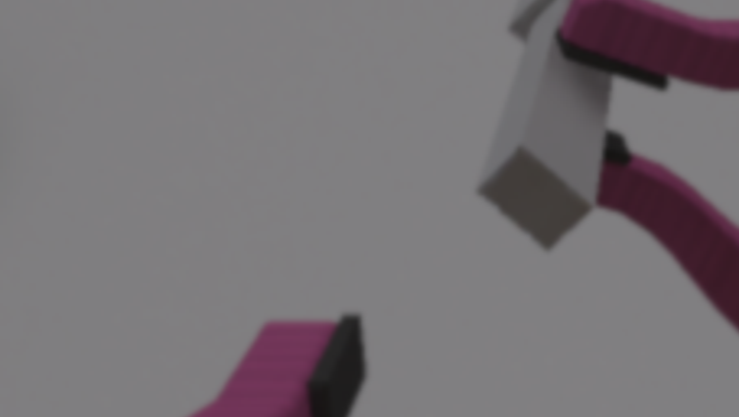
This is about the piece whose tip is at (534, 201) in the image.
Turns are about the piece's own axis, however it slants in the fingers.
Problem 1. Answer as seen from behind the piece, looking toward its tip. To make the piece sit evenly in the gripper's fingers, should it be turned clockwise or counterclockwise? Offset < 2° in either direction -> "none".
Clockwise
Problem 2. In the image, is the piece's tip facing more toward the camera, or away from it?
Toward
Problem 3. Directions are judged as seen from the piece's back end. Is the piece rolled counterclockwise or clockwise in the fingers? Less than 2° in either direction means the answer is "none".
Counterclockwise
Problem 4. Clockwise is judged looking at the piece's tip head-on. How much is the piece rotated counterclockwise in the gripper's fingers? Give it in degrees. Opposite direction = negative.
-19
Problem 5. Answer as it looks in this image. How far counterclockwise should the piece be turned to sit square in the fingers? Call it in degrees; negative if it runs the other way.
19
